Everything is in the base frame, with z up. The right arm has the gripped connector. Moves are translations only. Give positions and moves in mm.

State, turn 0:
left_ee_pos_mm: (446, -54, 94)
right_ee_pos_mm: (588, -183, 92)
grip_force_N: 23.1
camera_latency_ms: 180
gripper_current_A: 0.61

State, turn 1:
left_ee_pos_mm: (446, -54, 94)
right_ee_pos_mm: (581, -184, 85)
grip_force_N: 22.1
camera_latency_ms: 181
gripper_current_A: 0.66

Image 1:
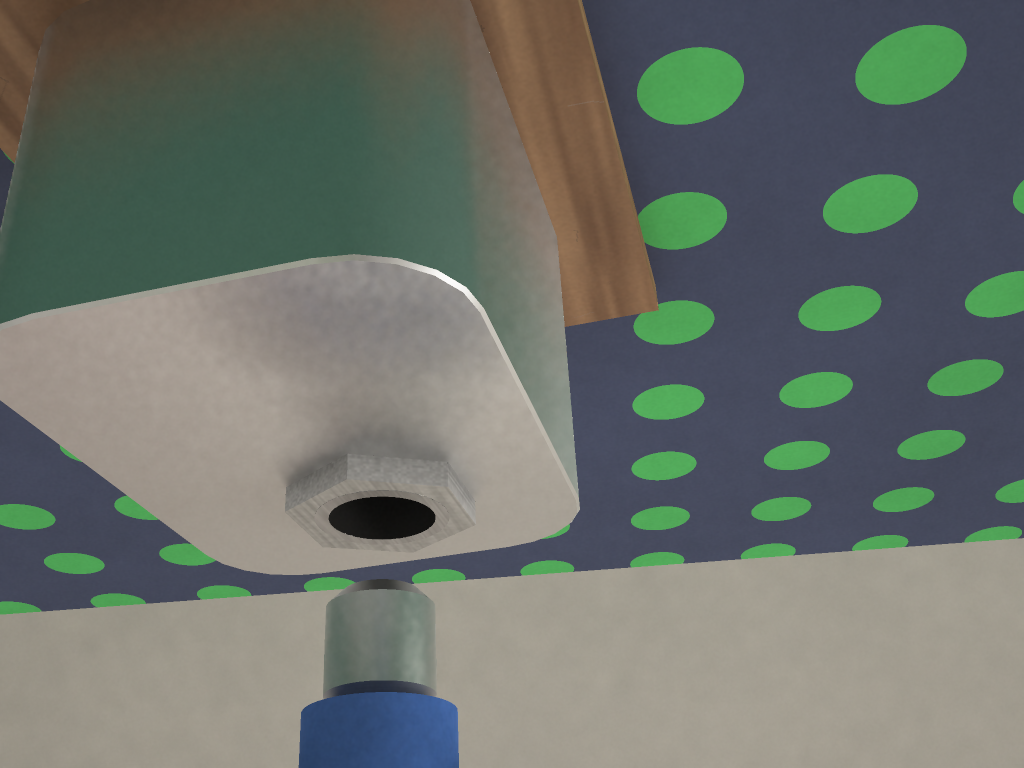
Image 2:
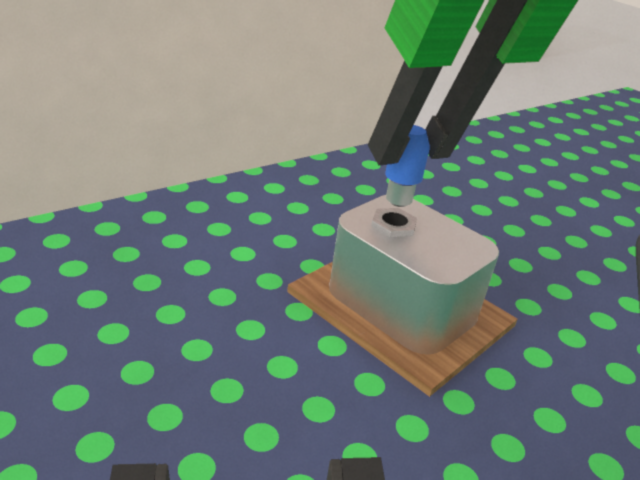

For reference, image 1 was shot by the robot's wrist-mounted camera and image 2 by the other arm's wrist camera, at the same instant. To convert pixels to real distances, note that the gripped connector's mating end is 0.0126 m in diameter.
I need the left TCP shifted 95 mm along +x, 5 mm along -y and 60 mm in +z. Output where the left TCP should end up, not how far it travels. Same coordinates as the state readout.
(541, -59, 154)
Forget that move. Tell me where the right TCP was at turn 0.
(588, -183, 92)
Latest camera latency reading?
181 ms
